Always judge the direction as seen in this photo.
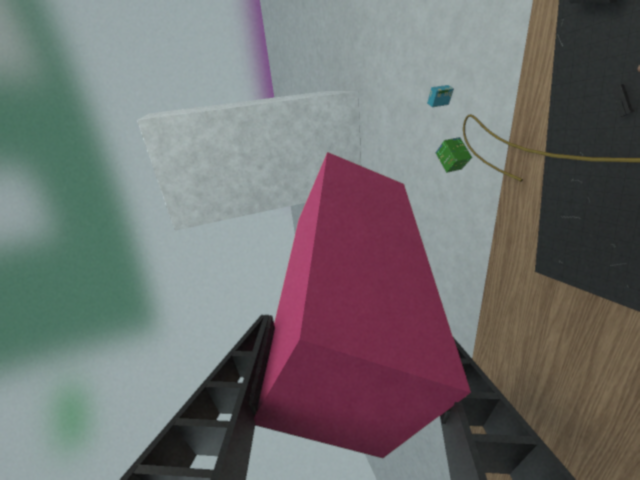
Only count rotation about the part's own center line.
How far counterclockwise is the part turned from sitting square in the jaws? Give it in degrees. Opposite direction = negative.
-24

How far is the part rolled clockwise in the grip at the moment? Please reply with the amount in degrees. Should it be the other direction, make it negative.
24
